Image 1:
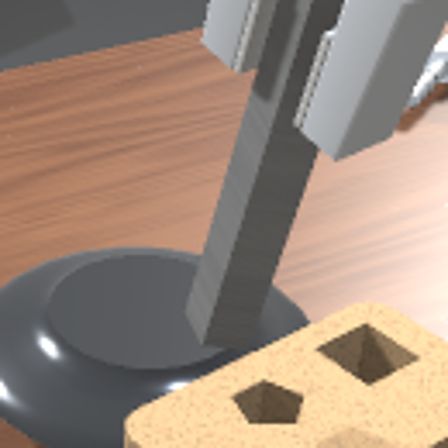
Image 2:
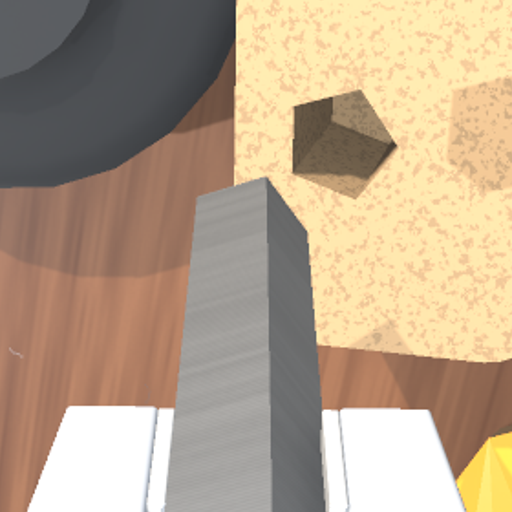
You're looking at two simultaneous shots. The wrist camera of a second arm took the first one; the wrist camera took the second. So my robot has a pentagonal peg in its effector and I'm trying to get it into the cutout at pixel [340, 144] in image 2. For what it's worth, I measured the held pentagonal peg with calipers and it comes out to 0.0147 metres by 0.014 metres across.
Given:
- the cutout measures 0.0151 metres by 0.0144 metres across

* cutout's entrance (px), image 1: [269, 403]
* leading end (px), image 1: [222, 324]
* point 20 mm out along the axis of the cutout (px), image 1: [279, 323]
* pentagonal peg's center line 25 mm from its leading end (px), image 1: [252, 232]
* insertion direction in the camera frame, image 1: [-0.01, 0.78, 0.62]
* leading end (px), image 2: [246, 231]
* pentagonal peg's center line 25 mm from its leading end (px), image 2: [245, 308]
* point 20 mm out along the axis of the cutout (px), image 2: [309, 187]
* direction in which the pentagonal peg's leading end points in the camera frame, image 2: [0.02, -0.45, 0.89]
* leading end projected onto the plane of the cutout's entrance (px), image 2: [278, 189]
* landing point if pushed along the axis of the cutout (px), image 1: [215, 396]
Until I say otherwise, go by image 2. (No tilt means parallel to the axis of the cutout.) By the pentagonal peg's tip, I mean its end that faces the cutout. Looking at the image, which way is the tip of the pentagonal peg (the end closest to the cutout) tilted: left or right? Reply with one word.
left
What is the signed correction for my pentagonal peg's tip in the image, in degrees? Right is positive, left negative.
14°
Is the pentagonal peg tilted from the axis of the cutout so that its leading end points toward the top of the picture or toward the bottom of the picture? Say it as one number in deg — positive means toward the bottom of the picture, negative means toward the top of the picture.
-1
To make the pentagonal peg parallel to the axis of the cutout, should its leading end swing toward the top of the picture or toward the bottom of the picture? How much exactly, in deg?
1° down
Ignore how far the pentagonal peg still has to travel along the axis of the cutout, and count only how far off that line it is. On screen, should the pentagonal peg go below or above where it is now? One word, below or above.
above
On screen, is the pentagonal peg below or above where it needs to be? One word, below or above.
below
